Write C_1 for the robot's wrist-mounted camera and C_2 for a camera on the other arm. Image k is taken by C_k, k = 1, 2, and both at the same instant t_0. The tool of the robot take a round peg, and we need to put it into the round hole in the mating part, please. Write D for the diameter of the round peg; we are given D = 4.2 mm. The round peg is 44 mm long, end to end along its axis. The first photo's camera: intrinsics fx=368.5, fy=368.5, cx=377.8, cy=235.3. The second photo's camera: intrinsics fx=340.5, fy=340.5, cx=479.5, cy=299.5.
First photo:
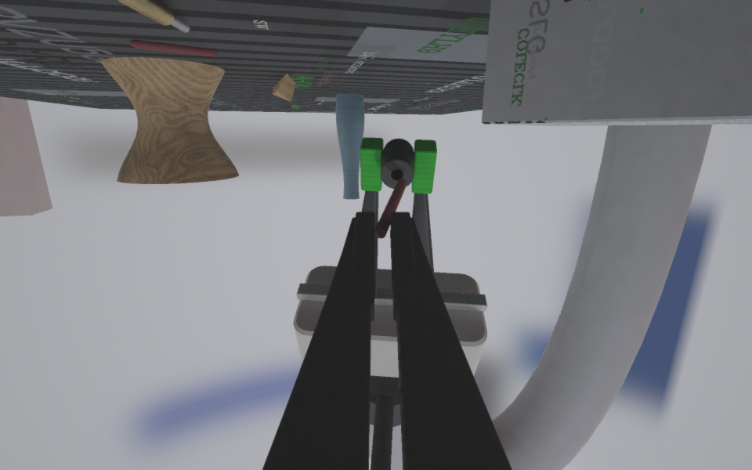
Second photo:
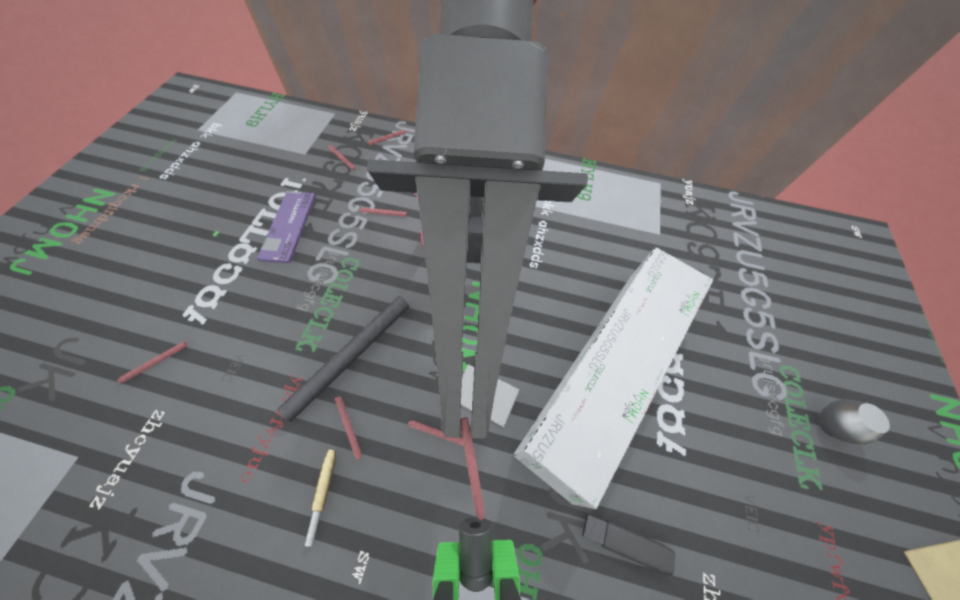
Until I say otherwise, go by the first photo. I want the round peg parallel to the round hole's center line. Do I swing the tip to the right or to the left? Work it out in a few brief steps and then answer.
Tip at (403, 180)
30 mm back along its center line: (388, 213)
If it were straight, that would be at (401, 221)
The difference has a component of 13.6 px to the left
At about 2.74 px/mm, that's 13.6 / 2.74 = 5.0 mm
Its rear end leans asin(5.0 / 30) = 10° that way, so its tip points to the right
Answer: left
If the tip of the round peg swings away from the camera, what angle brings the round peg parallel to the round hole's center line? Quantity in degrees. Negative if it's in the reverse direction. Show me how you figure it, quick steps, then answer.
Tip at (403, 180)
30 mm back along its center line: (388, 213)
If it were straight, that would be at (401, 221)
The difference has a component of 6.1 px nearer to the camera
At about 2.24 px/mm, that's 6.1 / 2.24 = 2.7 mm
Its rear end leans asin(2.7 / 30) = 5° that way, so its tip points further from the camera
Answer: -5
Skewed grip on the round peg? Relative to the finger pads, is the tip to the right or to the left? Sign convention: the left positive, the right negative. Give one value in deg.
-13
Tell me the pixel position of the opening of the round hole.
(397, 174)
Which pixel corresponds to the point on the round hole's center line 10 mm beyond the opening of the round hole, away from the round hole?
(396, 186)
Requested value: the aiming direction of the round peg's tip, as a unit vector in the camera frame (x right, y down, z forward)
[0.23, -0.52, 0.82]
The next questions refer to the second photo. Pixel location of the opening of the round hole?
(475, 525)
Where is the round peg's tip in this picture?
(481, 518)
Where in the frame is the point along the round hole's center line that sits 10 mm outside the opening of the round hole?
(474, 501)
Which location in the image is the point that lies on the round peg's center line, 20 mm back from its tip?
(473, 471)
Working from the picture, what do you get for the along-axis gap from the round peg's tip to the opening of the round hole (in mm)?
3.1 mm
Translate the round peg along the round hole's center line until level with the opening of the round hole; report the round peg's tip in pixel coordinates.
(481, 526)
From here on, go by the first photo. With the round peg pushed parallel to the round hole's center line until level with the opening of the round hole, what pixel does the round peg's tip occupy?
(403, 177)
